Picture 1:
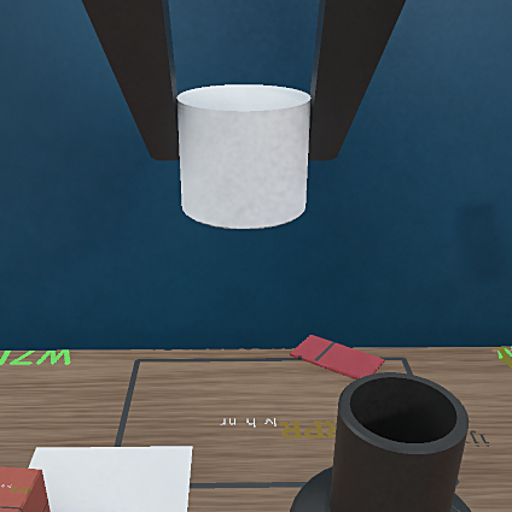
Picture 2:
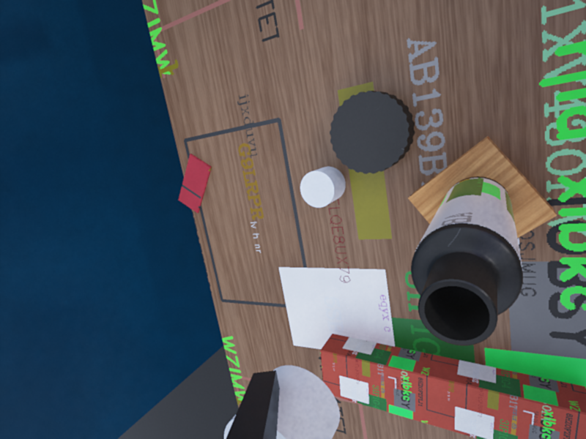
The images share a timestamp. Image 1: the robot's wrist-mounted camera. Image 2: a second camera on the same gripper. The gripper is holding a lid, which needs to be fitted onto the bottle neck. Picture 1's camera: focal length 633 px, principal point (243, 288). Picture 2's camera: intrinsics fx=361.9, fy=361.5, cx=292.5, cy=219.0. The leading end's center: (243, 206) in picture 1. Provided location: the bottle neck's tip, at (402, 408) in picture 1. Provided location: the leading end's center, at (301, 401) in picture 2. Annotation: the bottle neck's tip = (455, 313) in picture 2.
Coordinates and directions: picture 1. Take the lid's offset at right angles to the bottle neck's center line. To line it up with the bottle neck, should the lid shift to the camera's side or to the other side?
the camera's side
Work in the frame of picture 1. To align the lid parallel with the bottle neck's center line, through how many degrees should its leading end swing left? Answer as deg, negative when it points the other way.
0.0
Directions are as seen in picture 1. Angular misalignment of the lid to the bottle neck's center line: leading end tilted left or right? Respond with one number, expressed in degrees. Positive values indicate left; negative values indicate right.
0.0
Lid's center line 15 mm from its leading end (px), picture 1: (243, 111)
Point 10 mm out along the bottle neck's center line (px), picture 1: (412, 338)
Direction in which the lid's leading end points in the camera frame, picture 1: [0.00, 0.88, 0.47]
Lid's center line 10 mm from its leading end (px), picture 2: (280, 432)
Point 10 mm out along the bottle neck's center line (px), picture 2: (450, 339)
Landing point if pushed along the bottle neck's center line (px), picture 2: (324, 366)
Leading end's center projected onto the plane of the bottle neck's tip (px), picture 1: (243, 281)
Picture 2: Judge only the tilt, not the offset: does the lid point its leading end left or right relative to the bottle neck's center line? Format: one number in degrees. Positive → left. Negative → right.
0.0
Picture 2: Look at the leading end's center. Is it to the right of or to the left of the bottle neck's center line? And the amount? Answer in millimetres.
Left, 21.4 mm
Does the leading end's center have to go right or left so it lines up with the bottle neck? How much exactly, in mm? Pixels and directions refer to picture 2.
Right, 21.4 mm
